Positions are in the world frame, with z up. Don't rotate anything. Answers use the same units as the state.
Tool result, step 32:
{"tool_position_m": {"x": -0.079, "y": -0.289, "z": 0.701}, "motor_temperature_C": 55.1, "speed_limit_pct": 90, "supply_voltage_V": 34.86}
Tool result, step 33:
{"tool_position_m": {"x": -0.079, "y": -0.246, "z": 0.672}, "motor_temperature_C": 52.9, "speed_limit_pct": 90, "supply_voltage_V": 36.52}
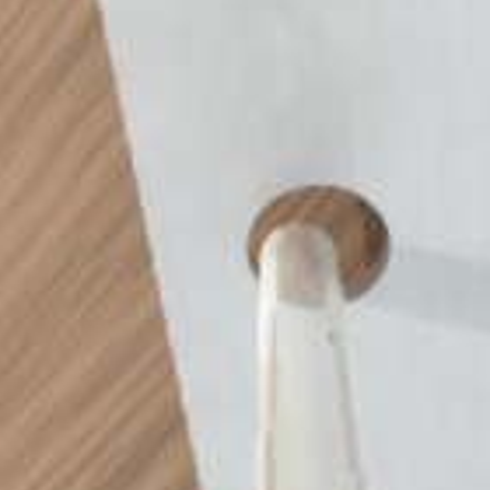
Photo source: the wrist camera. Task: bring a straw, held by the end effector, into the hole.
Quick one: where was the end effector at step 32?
{"x": -0.079, "y": -0.289, "z": 0.701}

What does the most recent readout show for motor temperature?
52.9 C

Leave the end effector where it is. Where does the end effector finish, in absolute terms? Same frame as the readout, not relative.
{"x": -0.079, "y": -0.246, "z": 0.672}

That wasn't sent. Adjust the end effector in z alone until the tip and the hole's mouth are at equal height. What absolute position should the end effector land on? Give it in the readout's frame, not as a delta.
{"x": -0.079, "y": -0.246, "z": 0.671}
